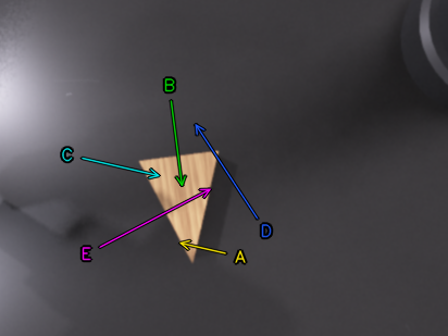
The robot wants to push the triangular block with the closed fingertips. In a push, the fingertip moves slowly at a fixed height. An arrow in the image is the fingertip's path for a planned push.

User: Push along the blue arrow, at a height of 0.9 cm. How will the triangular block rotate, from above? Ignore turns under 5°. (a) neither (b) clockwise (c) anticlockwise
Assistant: c
